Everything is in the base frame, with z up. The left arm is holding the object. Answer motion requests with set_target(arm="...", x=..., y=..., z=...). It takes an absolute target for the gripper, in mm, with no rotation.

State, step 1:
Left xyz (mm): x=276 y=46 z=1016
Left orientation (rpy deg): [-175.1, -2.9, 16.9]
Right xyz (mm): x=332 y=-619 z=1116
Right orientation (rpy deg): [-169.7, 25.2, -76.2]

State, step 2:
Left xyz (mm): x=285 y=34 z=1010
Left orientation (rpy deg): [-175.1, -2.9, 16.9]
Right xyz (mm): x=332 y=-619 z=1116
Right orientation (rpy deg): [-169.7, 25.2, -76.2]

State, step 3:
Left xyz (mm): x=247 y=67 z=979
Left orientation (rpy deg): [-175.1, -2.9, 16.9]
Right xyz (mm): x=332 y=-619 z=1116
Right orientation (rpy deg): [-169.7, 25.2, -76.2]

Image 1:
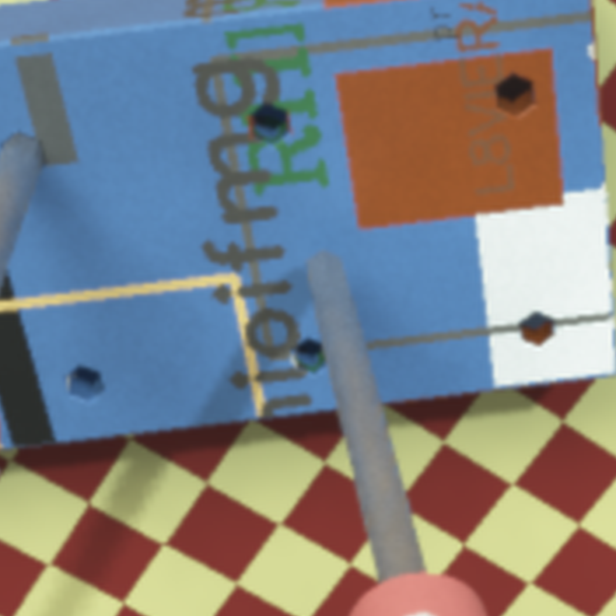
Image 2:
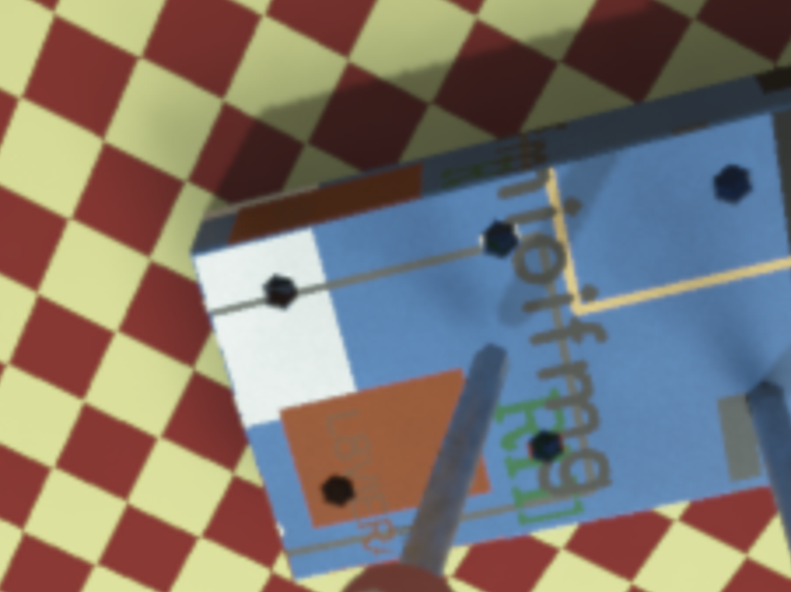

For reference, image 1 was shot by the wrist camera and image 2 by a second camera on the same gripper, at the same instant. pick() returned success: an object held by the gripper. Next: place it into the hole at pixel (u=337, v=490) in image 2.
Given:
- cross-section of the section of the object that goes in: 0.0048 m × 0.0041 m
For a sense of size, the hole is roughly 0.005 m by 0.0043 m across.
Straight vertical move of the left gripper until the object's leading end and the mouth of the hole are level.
set_target(arm="left", x=247, y=67, z=974)

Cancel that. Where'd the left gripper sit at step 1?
x=276 y=46 z=1016

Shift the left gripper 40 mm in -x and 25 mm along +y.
set_target(arm="left", x=207, y=92, z=979)
